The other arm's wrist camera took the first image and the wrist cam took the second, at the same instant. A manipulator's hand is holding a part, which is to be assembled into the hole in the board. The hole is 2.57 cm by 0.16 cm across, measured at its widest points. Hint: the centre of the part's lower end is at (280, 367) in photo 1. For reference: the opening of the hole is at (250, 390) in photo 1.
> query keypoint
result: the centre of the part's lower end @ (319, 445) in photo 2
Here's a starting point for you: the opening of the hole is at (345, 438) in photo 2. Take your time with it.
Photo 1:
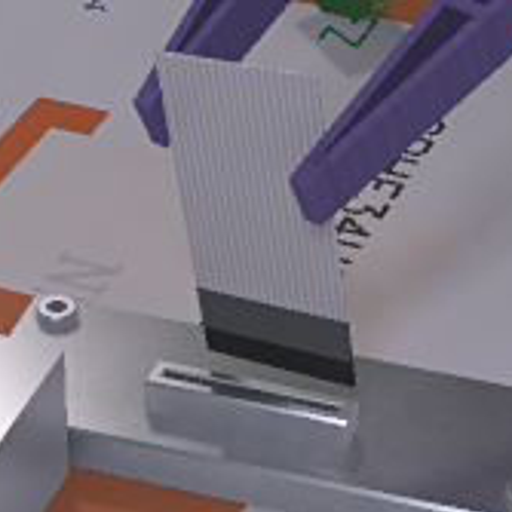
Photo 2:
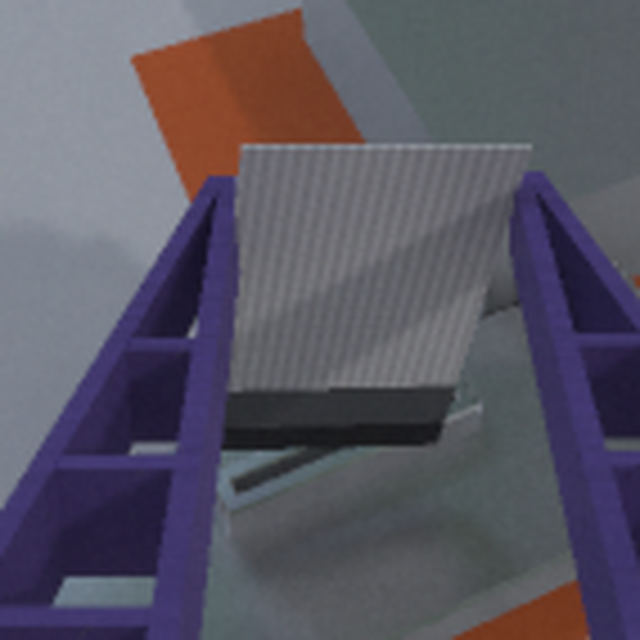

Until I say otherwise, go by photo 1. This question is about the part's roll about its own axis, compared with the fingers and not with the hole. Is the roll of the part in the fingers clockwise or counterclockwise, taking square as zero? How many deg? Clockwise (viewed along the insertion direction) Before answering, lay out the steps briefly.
Across its lower end, its midline runs from (211, 349) to (352, 385)
Square in the fingers, that would run from (218, 343) to (345, 392)
So it's rolled about 8° counterclockwise
Final answer: counterclockwise, 8 degrees

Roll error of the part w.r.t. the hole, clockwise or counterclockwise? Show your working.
Across its lower end, its midline runs from (211, 349) to (352, 385)
Matched to the hole, that would run from (198, 364) to (364, 369)
So it's rolled about 18° clockwise
Final answer: clockwise

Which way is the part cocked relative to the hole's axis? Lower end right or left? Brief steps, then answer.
Lower end at (280, 367)
30 mm back along its center line: (249, 165)
If it were straight, that would be at (292, 167)
The difference has a component of 43.1 px left
At about 7.9 px/mm, that's 43.1 / 7.9 = 5.5 mm
Its back end leans asin(5.5 / 30) = 11° that way, so its lower end points right
Final answer: right

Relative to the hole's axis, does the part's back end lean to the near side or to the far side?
far side
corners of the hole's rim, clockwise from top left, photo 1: (165, 369), (341, 404), (337, 411), (161, 375)
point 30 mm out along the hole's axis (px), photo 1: (259, 194)
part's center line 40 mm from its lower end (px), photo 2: (382, 175)
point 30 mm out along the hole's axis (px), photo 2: (340, 272)
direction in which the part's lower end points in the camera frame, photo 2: [-0.12, 0.70, 0.70]
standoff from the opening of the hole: 3.7 mm
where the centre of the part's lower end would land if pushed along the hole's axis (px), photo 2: (320, 463)
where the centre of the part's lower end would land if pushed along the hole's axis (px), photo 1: (278, 389)

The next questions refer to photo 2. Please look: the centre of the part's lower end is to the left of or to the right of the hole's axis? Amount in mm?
left, 2.8 mm
